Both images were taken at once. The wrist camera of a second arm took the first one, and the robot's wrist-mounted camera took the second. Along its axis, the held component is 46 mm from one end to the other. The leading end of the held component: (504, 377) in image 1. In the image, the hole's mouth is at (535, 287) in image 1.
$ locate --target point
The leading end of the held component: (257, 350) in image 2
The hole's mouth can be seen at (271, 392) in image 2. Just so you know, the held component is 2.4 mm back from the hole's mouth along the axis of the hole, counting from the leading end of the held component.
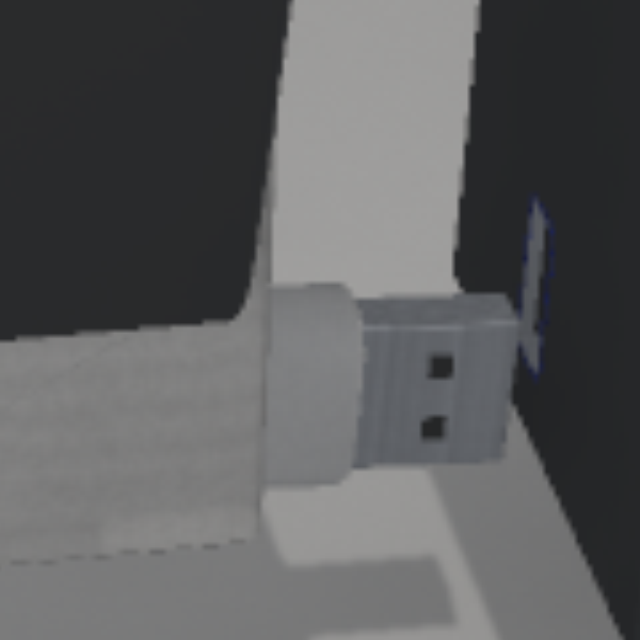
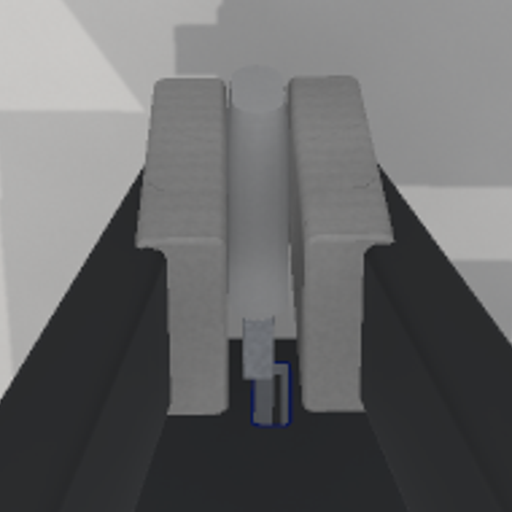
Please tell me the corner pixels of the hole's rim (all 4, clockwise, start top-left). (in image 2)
(255, 363), (288, 363), (288, 424), (253, 423)

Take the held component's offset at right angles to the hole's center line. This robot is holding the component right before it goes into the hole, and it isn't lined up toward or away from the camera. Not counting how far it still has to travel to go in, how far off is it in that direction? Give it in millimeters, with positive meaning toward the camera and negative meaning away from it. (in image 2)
-6 mm

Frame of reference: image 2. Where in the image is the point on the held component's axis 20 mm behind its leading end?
(257, 242)

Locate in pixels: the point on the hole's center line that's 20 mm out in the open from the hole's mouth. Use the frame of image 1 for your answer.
(267, 306)

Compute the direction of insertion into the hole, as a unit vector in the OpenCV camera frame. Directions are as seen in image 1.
[0.98, -0.05, 0.18]

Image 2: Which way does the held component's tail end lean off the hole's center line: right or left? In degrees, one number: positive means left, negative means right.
0

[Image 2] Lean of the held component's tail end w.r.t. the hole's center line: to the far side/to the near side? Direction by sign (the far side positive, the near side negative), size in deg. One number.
-2

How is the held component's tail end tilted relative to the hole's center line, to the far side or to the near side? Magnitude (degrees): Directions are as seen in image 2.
2 degrees to the near side

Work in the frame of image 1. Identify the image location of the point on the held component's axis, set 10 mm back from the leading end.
(372, 383)

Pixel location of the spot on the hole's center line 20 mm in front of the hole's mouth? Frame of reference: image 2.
(271, 279)

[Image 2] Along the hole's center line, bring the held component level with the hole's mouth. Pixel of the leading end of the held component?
(257, 363)

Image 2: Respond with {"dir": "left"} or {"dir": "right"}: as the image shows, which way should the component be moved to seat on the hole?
{"dir": "right"}

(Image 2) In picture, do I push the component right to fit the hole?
Yes

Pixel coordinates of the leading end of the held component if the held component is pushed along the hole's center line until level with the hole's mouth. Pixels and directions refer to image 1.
(535, 375)

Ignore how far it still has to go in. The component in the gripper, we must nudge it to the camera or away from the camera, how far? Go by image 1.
To the camera, 2 mm.

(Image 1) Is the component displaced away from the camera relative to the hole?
Yes
